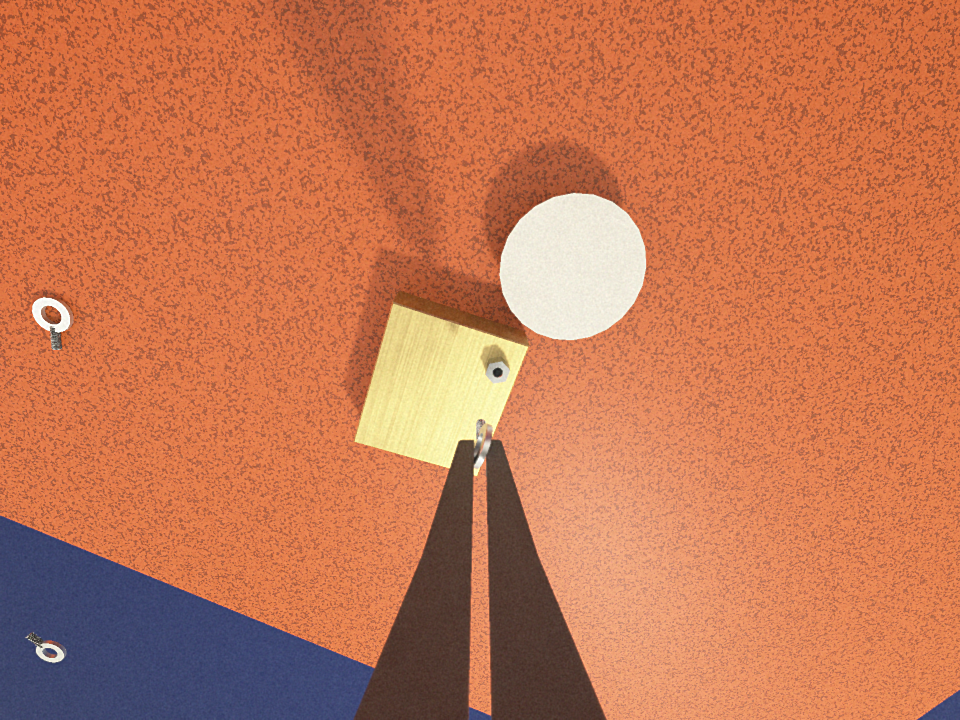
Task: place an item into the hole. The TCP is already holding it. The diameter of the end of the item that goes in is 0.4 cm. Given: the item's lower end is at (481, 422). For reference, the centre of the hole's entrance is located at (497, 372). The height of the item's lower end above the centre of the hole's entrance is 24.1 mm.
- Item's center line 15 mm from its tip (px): (481, 442)
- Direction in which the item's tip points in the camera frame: [0.00, -0.36, 0.93]
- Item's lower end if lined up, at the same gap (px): (500, 396)
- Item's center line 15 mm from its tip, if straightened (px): (481, 442)
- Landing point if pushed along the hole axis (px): (480, 396)
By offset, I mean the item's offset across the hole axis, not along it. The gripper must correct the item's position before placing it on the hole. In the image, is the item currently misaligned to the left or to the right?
To the left
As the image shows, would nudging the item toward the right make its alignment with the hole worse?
No
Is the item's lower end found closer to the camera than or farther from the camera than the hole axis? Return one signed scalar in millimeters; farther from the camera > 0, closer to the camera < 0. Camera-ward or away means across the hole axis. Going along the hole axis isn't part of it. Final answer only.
11.1
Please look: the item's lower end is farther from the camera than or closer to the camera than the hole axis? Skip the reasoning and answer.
Farther
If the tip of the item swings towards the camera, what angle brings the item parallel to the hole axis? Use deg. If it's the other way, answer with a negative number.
0
